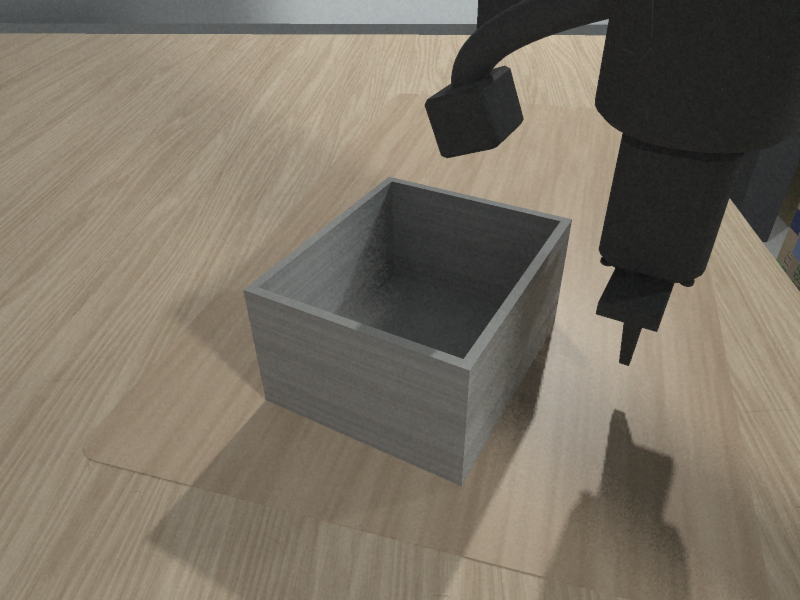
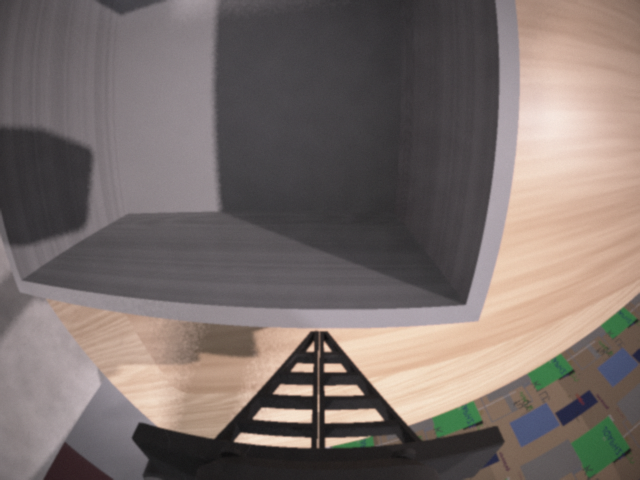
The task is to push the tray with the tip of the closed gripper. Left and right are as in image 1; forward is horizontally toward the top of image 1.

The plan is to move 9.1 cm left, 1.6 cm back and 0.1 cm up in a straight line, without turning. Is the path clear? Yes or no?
No
